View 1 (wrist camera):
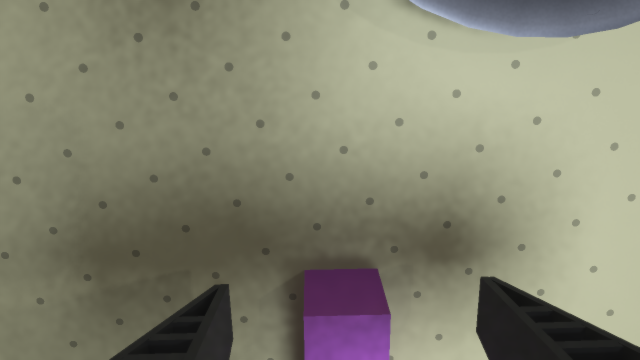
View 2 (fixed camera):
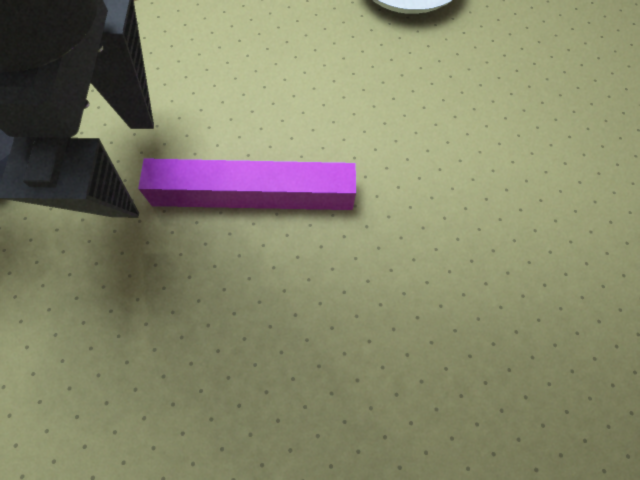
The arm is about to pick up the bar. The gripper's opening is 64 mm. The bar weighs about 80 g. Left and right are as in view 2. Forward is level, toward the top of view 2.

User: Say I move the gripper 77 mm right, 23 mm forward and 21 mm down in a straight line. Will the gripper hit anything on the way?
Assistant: Yes
